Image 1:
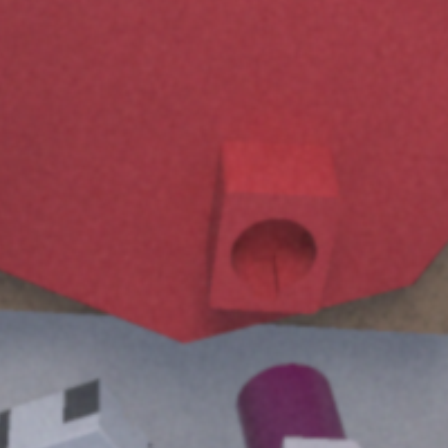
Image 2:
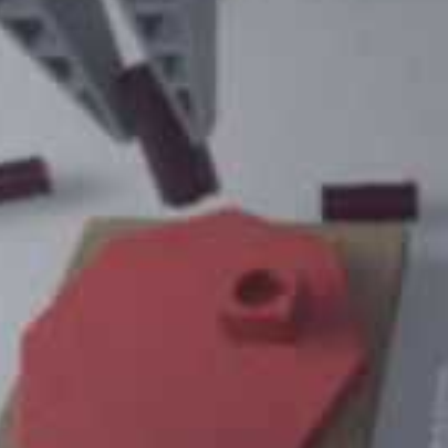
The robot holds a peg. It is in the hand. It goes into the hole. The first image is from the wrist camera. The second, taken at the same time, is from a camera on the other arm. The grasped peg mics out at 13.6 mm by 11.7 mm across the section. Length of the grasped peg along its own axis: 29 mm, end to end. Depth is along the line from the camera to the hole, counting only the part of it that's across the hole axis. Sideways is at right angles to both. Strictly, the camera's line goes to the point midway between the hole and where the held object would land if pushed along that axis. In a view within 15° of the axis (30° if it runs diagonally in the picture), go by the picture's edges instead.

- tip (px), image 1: (283, 400)
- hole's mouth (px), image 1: (273, 254)
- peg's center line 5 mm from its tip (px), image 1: (291, 428)
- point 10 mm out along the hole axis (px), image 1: (279, 297)
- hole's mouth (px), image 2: (256, 288)
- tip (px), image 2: (185, 190)
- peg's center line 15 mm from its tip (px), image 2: (165, 134)
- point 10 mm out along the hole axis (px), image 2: (246, 263)
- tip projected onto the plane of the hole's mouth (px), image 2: (232, 295)
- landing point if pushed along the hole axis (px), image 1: (261, 219)
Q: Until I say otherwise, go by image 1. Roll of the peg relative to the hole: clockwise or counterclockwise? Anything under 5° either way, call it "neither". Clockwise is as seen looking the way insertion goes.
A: neither
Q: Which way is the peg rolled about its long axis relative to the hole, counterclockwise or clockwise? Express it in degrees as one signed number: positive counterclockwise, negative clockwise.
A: 0
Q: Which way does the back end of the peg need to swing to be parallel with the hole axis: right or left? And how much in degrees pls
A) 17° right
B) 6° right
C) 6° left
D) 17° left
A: C
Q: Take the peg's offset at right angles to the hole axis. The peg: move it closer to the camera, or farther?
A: Farther
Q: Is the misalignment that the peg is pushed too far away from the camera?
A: No
